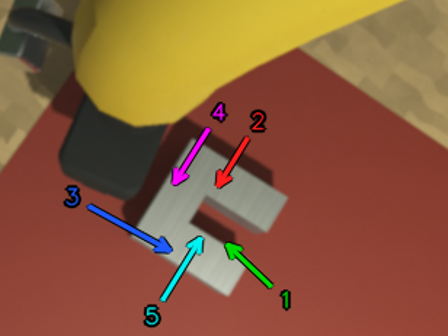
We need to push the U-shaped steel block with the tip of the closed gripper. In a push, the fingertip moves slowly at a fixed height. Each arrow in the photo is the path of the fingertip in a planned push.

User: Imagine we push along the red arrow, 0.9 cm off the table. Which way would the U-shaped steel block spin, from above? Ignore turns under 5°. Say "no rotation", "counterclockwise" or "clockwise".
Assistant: no rotation
